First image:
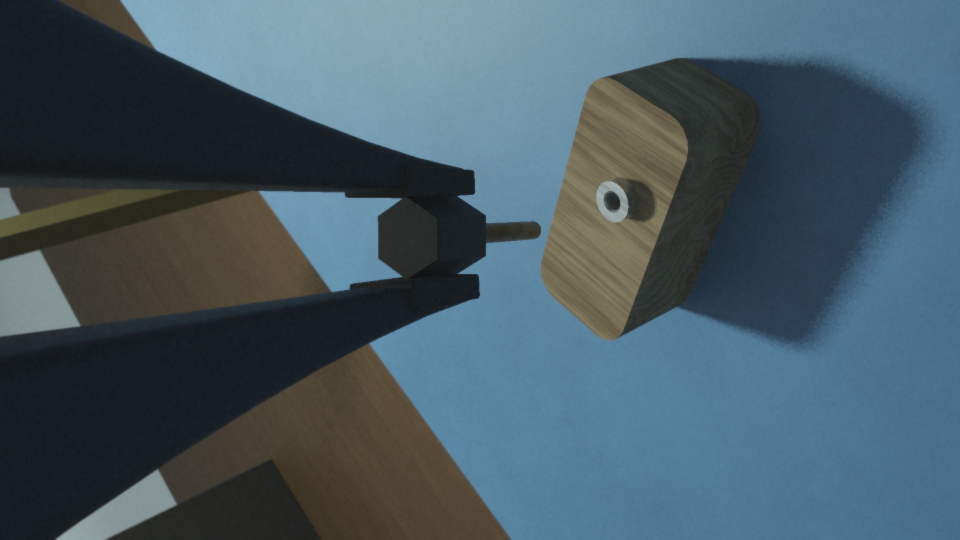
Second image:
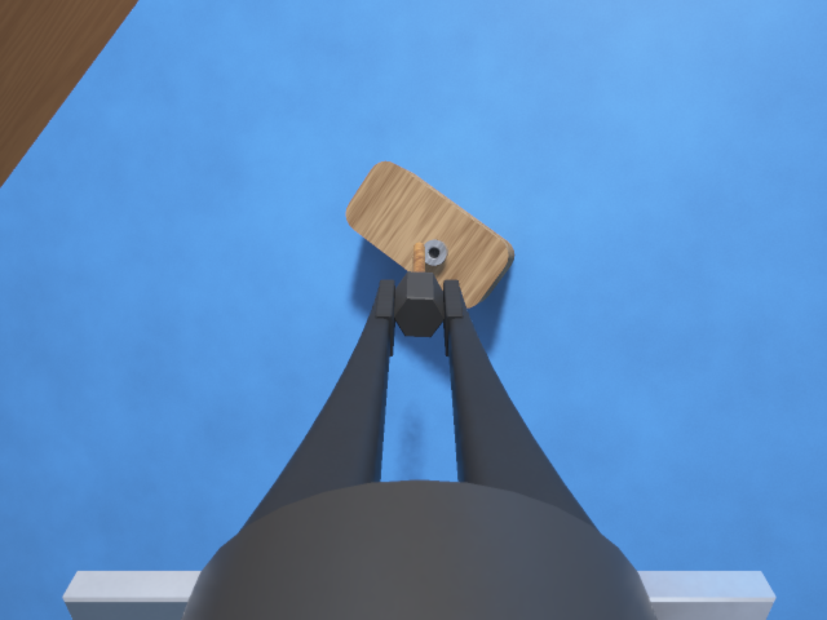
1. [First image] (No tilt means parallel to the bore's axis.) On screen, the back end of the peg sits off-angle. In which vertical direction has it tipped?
Up
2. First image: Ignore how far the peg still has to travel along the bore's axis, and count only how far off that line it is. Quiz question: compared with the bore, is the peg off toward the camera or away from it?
Away from it
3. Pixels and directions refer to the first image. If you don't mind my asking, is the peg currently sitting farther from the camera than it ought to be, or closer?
farther
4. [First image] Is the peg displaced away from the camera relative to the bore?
Yes
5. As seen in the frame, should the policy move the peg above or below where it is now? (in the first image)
Below
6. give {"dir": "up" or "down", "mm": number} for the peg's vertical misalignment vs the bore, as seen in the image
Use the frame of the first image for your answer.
{"dir": "up", "mm": 0.6}
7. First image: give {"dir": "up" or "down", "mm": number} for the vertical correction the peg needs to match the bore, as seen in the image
{"dir": "down", "mm": 0.6}
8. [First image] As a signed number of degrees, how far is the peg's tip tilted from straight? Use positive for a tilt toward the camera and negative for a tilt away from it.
-26°
